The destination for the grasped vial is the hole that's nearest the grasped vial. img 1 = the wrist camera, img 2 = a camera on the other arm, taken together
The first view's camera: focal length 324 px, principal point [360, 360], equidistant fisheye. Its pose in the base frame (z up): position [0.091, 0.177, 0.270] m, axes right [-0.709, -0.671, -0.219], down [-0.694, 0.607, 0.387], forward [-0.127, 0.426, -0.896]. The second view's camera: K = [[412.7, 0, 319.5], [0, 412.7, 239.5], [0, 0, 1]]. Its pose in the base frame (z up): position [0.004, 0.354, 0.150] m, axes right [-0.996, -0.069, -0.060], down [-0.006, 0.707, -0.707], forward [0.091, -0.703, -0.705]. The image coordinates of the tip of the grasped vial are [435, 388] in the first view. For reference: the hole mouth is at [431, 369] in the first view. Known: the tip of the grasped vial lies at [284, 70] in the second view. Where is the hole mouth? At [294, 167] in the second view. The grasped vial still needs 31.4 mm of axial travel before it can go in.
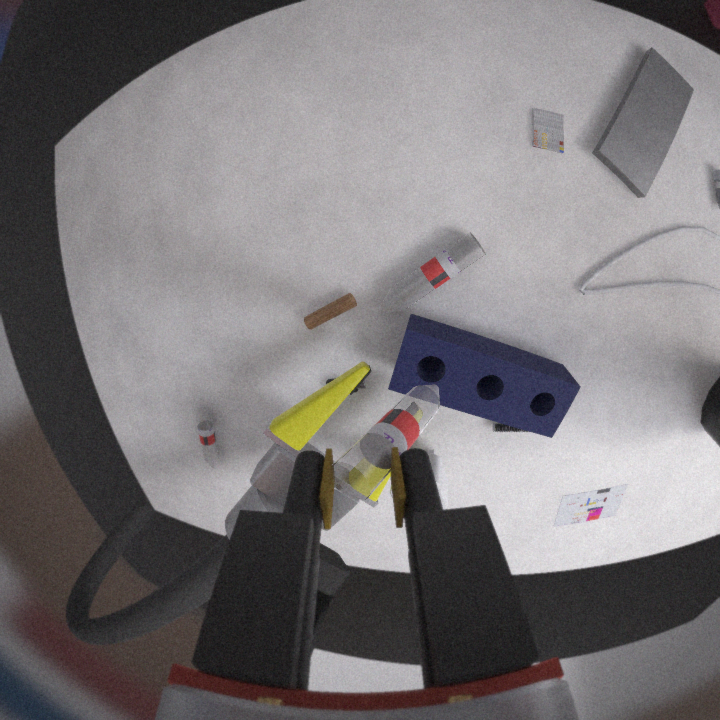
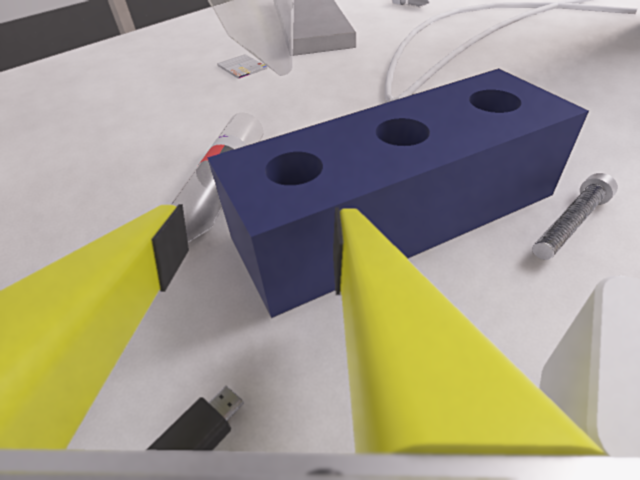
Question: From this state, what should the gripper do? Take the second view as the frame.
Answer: Swing the grasped vial's tail end 17° to the right and 12° further from the camera, pivoting on its tip. Move the grasped vial 0.8 mm to the left and 3.6 mm nearer to the camera. Then push it straight in.
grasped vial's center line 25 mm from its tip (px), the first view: [417, 408]
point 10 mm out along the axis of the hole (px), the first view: [430, 376]
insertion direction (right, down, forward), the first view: [0.22, -0.39, 0.90]
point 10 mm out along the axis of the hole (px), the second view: [290, 141]
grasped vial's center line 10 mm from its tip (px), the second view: [270, 39]
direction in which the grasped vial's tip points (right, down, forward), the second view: [0.32, 0.48, 0.82]
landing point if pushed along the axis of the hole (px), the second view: [295, 161]
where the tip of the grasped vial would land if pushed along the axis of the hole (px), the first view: [435, 366]

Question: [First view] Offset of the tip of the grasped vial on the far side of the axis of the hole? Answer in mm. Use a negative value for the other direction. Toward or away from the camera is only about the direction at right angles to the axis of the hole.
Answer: -2.4

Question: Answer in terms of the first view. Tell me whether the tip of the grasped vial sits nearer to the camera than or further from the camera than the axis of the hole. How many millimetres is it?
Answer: nearer, 2.4 mm
